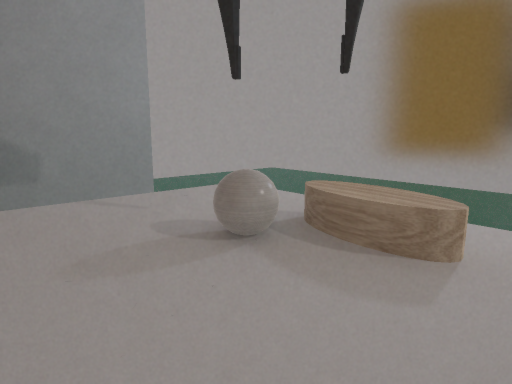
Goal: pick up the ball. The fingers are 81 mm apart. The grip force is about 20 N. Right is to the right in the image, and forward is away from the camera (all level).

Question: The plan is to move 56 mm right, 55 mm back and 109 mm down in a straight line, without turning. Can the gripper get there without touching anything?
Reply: No.
